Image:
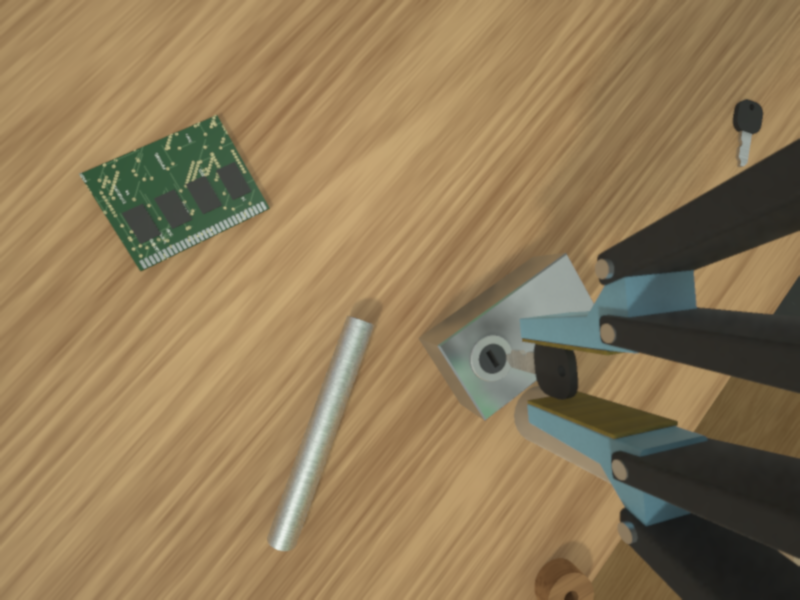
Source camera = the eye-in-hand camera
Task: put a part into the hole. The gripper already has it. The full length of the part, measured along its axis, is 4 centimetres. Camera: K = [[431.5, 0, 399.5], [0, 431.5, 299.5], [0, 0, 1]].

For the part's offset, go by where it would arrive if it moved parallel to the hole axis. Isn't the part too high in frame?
Yes
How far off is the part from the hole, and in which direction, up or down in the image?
3.0 mm up
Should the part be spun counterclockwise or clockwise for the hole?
Counterclockwise
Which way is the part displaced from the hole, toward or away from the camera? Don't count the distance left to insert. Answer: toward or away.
toward
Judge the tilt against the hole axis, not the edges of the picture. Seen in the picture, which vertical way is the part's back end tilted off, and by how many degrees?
Up, 1.9°
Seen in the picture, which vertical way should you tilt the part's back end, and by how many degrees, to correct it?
Down, 1.9°
